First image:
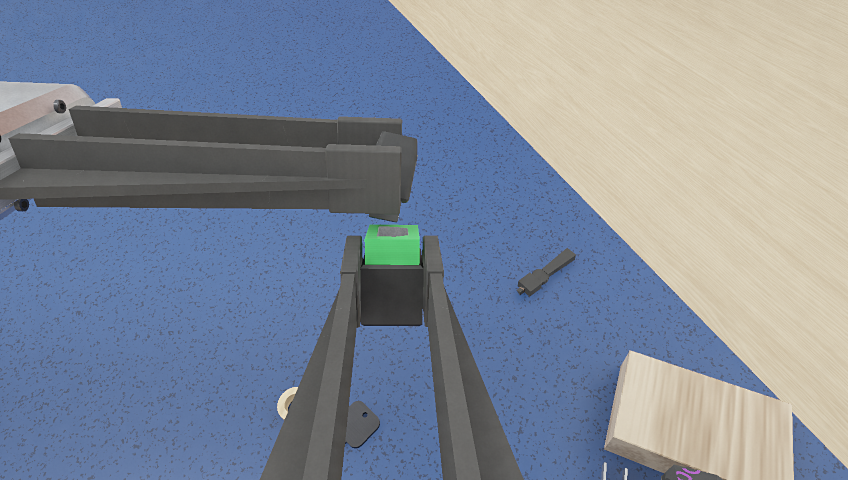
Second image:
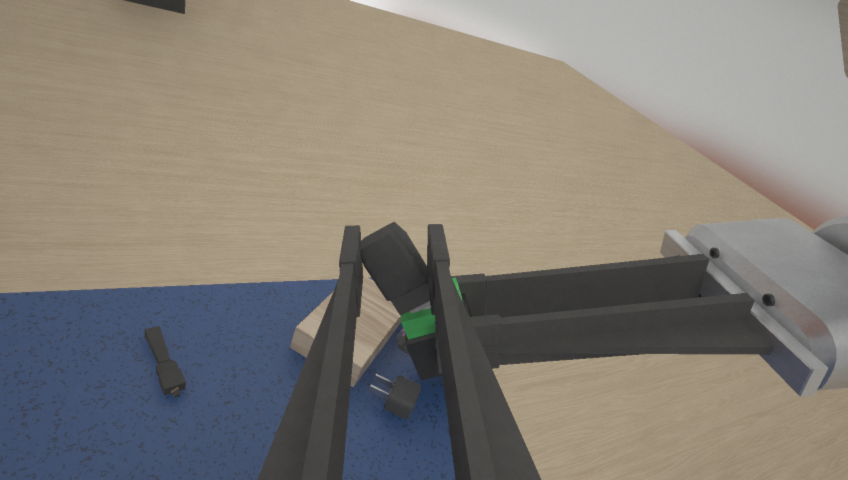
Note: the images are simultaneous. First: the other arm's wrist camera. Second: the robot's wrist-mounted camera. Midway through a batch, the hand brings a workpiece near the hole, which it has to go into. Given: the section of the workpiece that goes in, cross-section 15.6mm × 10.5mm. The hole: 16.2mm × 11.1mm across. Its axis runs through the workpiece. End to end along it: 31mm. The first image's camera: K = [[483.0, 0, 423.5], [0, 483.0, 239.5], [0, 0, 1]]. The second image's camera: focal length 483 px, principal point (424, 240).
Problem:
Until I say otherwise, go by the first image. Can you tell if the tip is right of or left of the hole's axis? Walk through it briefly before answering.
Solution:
Tip at (383, 219), hole at (393, 231)
Gap along the axis ≈ 3.6 mm
Pushed straight in, it lands at (383, 229)
Its miss has a component of 9.9 px left
Scale that way ≈ 2.72 px/mm
Offset = 9.9 / 2.72 = 3.6 mm
Final answer: Left
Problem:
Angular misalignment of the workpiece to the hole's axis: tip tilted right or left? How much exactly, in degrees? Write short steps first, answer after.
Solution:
Tip at (383, 219)
30 mm back along its center line: (398, 140)
If it were straight, that would be at (383, 137)
The difference has a component of 15.7 px right
At about 2.77 px/mm, that's 15.7 / 2.77 = 5.7 mm
Its rear end leans asin(5.7 / 30) = 11° that way, so its tip points left
Final answer: 11° left
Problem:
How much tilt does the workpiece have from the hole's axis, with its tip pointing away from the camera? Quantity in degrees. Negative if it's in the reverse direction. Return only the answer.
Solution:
-12
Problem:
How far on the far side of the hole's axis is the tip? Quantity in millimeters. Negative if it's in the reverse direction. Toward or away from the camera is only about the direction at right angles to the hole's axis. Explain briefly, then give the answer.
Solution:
The first image: tip at (383, 219), hole at (393, 231)
The second image: tip at (418, 300), hole at (429, 299)
Let g be the gap along the axis, d the offset away from the first image's camera, and s the offset to the right in the first image
s ≈ -3.6 mm
In the first image it looks 4.3 mm out along the axis: 0.97 g + 0.22 d = 4.3
In the second image it looks -4.1 mm across the axis (right is positive): -0.99 d + 0.11 s = -4.1
Solving: g = 3.6 mm, d = 3.7 mm
Final answer: 3.7
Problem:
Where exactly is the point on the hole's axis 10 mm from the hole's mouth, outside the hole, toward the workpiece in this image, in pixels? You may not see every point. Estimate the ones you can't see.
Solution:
(393, 204)
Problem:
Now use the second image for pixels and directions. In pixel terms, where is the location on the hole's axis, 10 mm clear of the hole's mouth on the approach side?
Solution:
(422, 279)
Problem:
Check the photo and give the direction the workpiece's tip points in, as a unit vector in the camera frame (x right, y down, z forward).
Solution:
[0.49, 0.82, 0.30]
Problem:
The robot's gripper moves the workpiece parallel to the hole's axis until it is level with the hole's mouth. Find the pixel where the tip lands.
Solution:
(421, 307)
